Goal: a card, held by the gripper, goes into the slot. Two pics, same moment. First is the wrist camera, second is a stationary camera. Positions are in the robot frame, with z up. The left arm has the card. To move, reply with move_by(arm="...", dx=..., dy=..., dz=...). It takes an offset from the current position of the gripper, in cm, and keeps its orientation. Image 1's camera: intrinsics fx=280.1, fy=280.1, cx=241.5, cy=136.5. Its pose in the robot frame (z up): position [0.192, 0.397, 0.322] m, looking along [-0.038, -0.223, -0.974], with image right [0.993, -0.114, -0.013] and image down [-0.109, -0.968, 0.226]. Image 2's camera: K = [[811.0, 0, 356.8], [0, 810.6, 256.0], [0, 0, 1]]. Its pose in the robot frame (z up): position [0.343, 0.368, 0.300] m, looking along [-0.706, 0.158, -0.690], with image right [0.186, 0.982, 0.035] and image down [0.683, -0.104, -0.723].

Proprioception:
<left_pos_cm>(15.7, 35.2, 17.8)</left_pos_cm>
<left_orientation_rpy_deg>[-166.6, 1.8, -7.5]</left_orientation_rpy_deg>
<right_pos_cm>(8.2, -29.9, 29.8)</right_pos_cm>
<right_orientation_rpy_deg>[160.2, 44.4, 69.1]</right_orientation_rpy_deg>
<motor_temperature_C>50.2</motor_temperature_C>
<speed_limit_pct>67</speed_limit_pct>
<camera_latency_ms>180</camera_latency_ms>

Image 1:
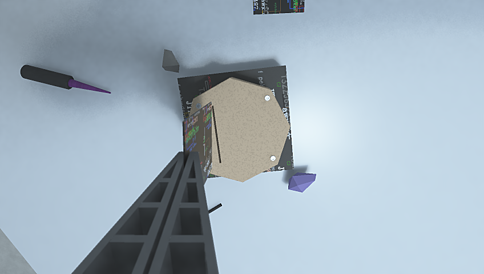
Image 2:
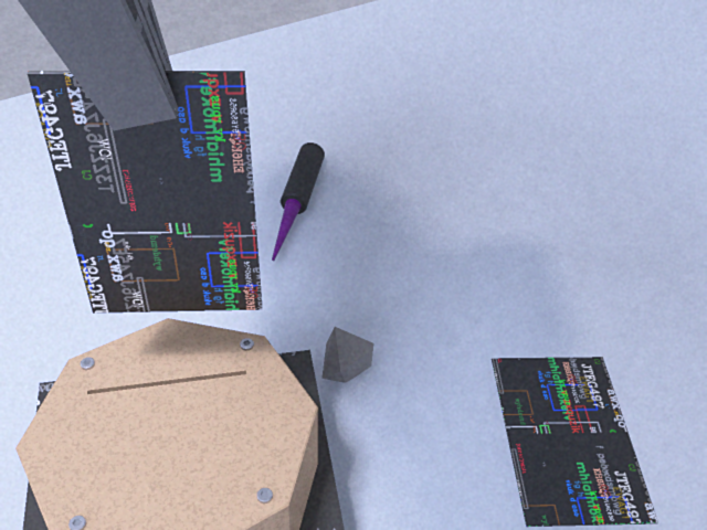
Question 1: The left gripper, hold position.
move_by(arm="left", dx=0.0, dy=0.0, dz=0.0)
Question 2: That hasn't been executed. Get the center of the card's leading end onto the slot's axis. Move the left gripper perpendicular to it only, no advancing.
move_by(arm="left", dx=-0.1, dy=-0.8, dz=0.0)
